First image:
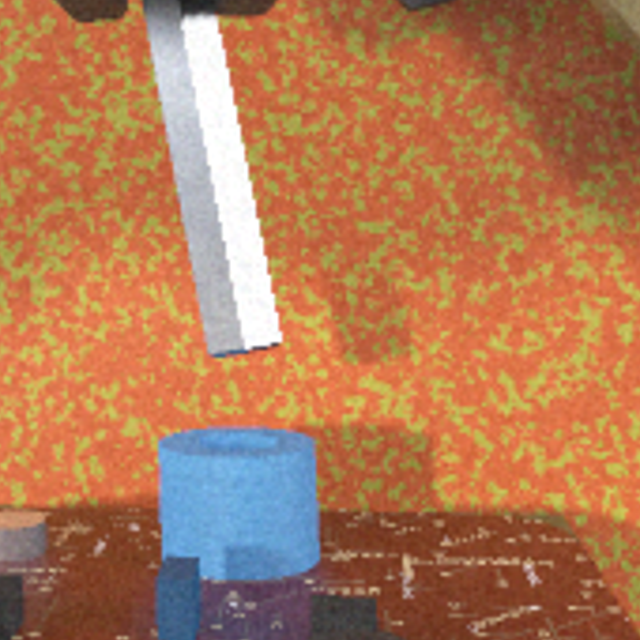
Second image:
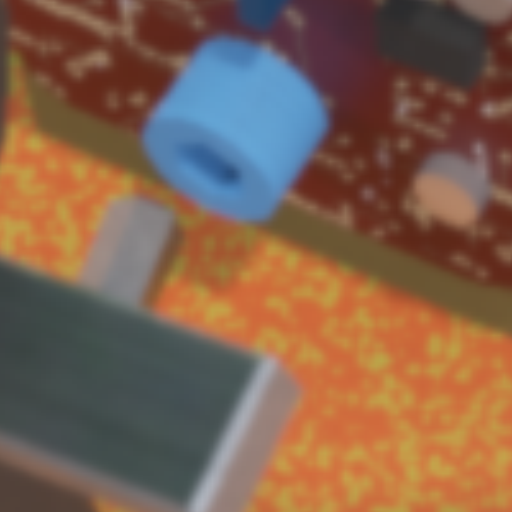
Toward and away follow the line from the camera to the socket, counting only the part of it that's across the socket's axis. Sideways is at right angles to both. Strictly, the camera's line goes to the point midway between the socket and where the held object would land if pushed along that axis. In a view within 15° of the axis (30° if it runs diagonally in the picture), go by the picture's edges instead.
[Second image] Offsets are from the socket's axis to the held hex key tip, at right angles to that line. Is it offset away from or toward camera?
Toward

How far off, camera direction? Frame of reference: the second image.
2 mm too close to the camera.

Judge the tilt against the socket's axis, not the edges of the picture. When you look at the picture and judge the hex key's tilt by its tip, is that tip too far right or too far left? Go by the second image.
The tip is too far left.

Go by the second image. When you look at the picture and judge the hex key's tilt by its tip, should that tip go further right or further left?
The tip should go further right.

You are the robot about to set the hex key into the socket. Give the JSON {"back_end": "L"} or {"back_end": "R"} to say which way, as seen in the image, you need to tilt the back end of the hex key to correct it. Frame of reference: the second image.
{"back_end": "L"}

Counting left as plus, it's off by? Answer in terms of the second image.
2 mm

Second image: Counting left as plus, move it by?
-2 mm
